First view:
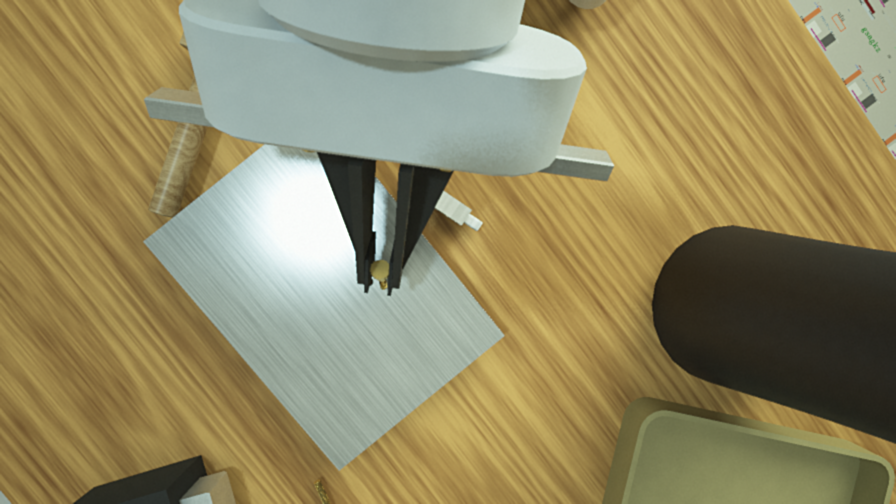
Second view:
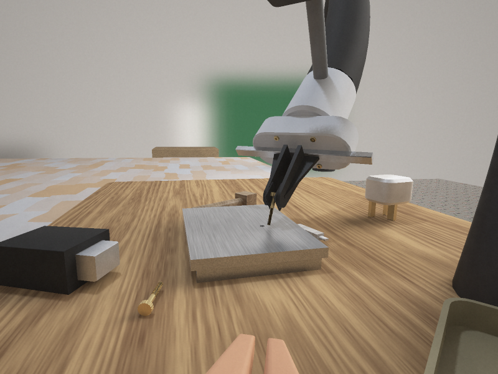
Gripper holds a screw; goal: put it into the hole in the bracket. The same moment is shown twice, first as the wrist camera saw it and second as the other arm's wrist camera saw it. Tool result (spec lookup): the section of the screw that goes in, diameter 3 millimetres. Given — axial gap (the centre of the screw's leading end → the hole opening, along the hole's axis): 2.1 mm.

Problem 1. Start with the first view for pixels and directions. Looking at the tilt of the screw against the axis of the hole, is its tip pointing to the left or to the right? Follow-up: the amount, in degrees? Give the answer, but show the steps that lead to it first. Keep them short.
Tip at [383, 286]
20 mm back along its center line: [381, 273]
If it were straight, that would be at [377, 293]
The difference has a component of 2.9 px to the right
At about 2.76 px/mm, that's 2.9 / 2.76 = 1.1 mm
Its back end leans asin(1.1 / 20) = 3° that way, so its tip points to the left
Answer: 3° left

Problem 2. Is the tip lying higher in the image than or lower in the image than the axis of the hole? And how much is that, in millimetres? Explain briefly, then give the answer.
Tip at [383, 286], hole at [369, 281]
Gap along the axis ≈ 2.1 mm
Pushed straight in, it lands at [384, 285]
Its miss has a component of 4.3 px toward the bottom of the picture
Scale that way ≈ 2.4 px/mm
Offset = 4.3 / 2.4 = 1.8 mm
Answer: 1.8 mm lower

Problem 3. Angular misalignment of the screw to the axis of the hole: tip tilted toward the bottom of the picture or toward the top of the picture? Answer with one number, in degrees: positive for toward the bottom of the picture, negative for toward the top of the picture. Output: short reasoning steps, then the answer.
Tip at [383, 286]
20 mm back along its center line: [381, 273]
If it were straight, that would be at [377, 293]
The difference has a component of 19.9 px toward the top of the picture
At about 2.73 px/mm, that's 19.9 / 2.73 = 7.3 mm
Its back end leans asin(7.3 / 20) = 21° that way, so its tip points toward the bottom of the picture
Answer: 21

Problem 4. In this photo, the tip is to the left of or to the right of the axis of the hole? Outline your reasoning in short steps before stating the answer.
Tip at [383, 286], hole at [369, 281]
Gap along the axis ≈ 2.1 mm
Pushed straight in, it lands at [384, 285]
Its miss has a component of 15.0 px to the right
Scale that way ≈ 2.42 px/mm
Offset = 15.0 / 2.42 = 6.2 mm
Answer: Right
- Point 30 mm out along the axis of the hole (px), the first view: [357, 292]
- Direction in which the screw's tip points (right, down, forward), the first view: [-0.09, 0.33, 0.94]
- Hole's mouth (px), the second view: [262, 226]
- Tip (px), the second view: [268, 225]
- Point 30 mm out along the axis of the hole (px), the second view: [262, 189]
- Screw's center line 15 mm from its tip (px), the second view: [272, 206]
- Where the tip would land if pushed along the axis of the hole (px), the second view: [268, 227]
